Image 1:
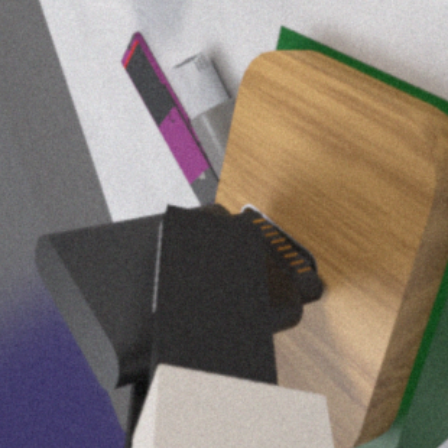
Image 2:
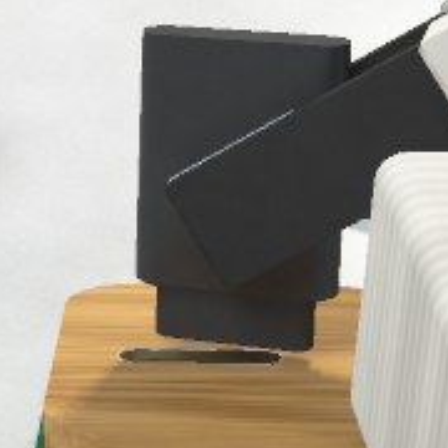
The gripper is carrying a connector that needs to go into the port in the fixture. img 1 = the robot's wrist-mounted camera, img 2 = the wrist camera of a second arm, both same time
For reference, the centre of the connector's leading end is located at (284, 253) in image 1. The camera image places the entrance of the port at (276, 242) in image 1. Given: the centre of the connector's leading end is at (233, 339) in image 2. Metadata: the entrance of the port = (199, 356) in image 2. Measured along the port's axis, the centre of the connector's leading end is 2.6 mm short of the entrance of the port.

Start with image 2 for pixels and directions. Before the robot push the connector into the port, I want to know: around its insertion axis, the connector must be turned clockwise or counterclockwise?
Counterclockwise

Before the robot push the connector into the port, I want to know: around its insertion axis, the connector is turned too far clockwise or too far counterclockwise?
Too far clockwise

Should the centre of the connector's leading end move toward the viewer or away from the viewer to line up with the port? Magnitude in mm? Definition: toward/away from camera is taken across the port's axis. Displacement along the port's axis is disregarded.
toward, 0.9 mm

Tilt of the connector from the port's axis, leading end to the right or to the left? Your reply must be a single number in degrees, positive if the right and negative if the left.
-2

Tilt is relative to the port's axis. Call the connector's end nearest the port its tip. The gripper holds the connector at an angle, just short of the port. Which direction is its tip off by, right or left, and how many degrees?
Left, 2 degrees

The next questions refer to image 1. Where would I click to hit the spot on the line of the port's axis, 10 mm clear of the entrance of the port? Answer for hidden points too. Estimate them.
(239, 249)

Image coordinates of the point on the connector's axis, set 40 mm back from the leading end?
(115, 296)

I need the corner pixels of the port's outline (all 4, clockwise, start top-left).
(245, 201), (318, 260), (311, 287), (239, 226)

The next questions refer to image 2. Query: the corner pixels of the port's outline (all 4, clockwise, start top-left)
(120, 348), (279, 351), (280, 364), (118, 361)

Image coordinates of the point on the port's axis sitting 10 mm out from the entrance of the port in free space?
(198, 294)

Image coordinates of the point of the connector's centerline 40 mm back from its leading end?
(243, 87)

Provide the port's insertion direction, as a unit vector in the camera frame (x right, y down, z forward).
[0.04, 0.98, 0.19]

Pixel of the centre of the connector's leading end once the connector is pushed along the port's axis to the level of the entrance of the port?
(233, 355)

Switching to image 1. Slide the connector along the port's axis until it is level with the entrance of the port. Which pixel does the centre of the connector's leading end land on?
(293, 251)

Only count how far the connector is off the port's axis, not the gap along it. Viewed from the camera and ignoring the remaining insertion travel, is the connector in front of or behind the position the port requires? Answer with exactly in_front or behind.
in_front
